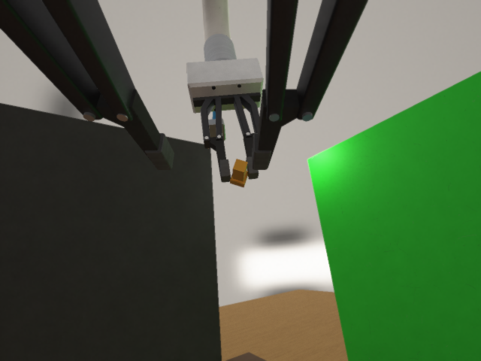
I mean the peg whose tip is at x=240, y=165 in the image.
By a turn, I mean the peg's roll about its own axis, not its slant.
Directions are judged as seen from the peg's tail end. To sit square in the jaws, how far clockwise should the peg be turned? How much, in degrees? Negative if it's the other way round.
25.5
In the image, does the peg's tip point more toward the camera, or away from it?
toward
